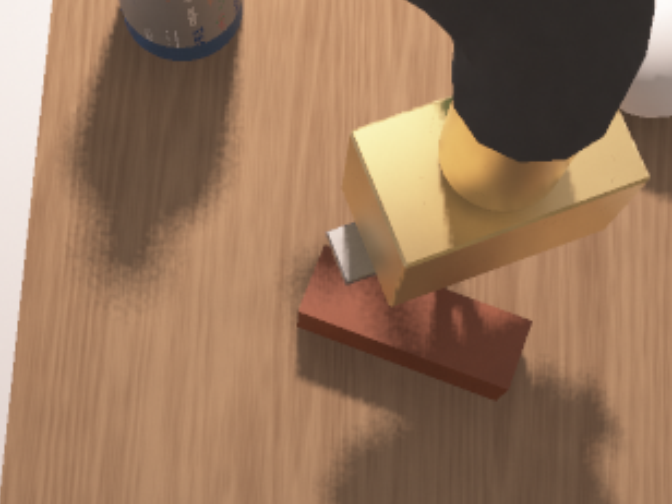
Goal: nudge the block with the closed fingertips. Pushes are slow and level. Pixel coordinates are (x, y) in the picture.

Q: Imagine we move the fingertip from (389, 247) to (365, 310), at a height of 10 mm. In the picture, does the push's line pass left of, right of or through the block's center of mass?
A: Left of it

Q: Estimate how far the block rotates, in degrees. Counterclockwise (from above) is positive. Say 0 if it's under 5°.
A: 21
